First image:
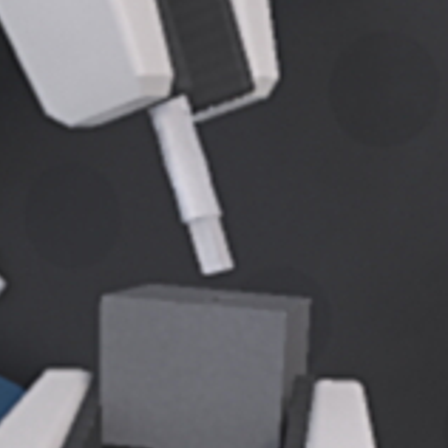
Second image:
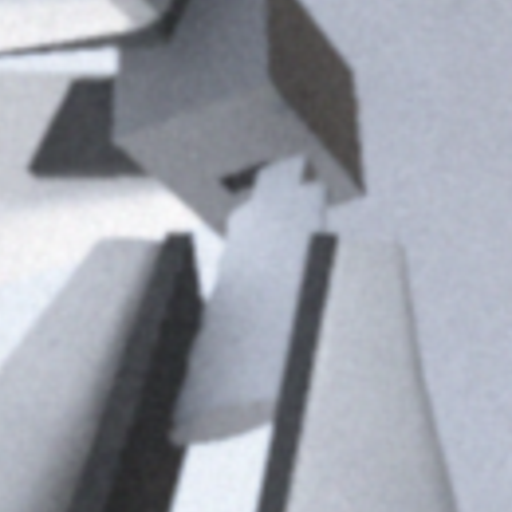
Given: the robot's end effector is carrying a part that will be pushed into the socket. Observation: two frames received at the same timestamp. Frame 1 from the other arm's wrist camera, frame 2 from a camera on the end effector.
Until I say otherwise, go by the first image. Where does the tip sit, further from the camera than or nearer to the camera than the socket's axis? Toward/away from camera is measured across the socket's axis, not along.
further
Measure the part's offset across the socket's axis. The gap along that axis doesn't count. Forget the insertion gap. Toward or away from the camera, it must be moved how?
Toward the camera
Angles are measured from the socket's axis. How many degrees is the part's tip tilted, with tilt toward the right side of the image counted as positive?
19°
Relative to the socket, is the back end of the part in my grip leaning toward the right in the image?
No
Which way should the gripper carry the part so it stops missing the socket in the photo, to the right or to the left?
It should carry it to the right.
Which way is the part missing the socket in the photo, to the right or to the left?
It's missing it to the left.
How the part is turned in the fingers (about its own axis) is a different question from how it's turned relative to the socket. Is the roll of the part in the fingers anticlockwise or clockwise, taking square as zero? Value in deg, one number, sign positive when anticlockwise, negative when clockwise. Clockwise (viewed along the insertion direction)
+24
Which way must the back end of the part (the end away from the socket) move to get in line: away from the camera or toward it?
Toward it
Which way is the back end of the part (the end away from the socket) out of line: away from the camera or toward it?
Away from the camera
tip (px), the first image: (218, 270)
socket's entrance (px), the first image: (224, 298)
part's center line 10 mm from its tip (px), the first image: (190, 178)
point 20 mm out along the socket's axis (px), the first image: (232, 96)
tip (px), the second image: (288, 169)
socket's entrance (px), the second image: (250, 178)
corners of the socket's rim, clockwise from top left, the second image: (217, 179), (268, 161), (283, 177), (233, 195)
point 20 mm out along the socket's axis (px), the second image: (257, 367)
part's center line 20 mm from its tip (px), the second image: (254, 313)
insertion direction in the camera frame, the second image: [-0.18, -0.81, 0.55]
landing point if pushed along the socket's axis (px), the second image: (287, 148)
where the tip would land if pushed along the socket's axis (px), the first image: (217, 292)
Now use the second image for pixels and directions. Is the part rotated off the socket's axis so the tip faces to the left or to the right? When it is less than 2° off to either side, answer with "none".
right
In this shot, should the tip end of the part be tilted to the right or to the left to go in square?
It should be tilted to the left.
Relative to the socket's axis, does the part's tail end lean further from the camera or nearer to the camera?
nearer
